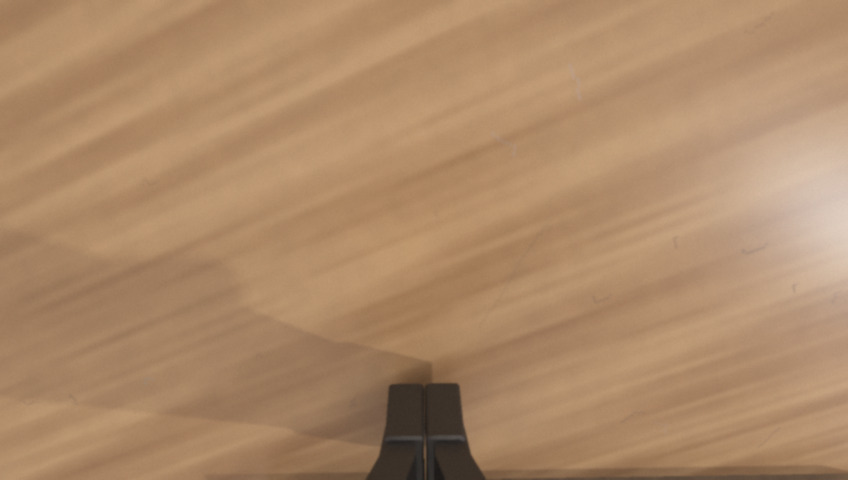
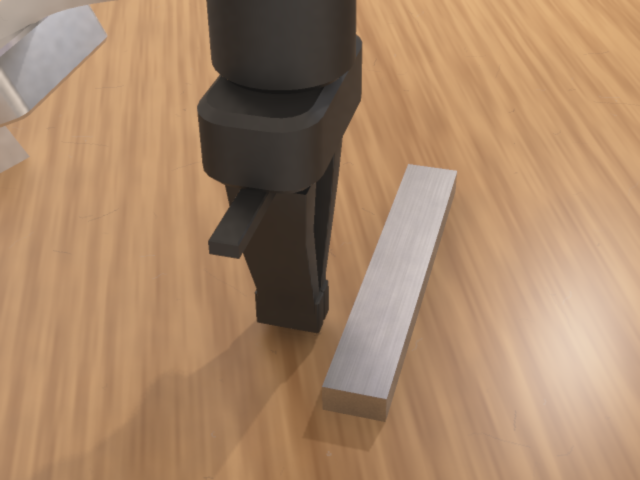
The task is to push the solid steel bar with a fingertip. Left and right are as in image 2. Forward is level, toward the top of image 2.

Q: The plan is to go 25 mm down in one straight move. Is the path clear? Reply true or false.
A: false
